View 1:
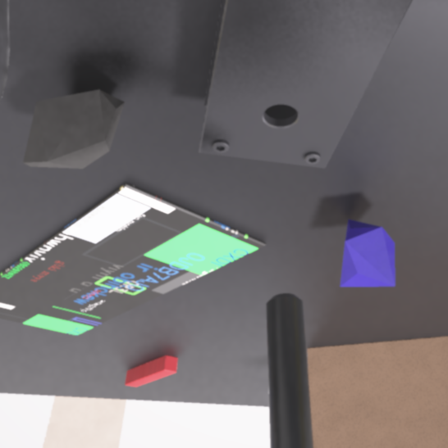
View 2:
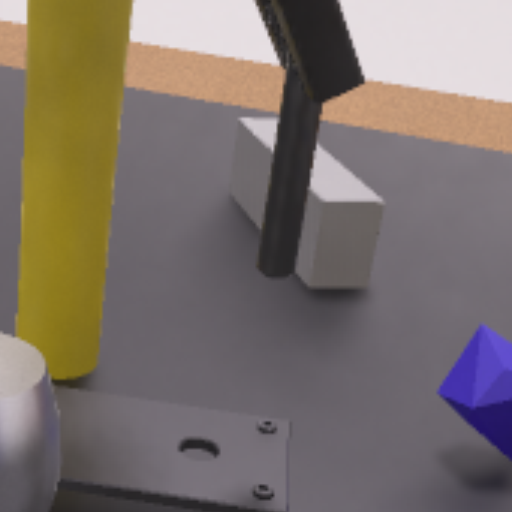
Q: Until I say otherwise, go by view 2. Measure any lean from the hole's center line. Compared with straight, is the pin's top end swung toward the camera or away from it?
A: The top end is swung away from the camera.
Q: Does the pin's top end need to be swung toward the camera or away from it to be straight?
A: The top end needs to be swung toward the camera.
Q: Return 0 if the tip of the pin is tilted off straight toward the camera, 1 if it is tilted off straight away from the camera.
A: 0
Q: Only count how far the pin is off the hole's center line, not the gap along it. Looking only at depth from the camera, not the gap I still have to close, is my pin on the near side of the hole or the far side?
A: It's on the far side.
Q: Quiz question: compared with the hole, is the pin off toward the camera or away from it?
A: Away from it
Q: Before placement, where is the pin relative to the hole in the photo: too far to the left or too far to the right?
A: It's too far to the right.
